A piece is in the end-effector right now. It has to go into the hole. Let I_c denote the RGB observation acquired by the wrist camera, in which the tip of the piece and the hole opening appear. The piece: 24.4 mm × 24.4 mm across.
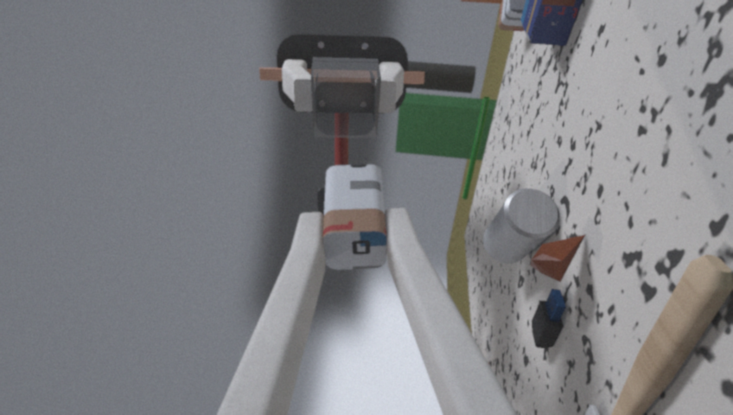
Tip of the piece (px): [354, 184]
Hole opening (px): [345, 109]
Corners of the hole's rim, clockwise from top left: [313, 79], [378, 81], [374, 135], [316, 135]
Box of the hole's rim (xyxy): [313, 79, 378, 135]
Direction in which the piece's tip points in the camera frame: [-0.03, -0.73, 0.68]
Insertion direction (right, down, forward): [-0.05, -0.68, 0.73]
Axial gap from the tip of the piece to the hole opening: 39.9 mm
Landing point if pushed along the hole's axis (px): [352, 137]
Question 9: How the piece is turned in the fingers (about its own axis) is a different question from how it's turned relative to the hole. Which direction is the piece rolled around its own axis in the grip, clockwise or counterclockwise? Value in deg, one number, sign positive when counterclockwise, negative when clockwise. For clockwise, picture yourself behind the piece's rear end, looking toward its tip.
0.1
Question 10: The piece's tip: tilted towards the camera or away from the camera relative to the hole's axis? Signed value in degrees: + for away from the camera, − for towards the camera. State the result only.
-4.4
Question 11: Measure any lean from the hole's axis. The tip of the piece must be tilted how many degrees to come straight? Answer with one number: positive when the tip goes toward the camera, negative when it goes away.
-4.4°
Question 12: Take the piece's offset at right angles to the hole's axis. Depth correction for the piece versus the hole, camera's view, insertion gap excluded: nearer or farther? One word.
nearer
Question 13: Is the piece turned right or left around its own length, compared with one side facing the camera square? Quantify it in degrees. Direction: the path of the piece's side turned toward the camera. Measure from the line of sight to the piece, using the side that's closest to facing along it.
Left, 1.3 degrees
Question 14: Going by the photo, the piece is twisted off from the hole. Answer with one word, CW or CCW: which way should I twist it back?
CW
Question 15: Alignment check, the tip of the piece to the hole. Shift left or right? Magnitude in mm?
Left, 2.6 mm
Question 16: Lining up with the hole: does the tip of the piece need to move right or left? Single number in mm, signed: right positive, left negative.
-2.6
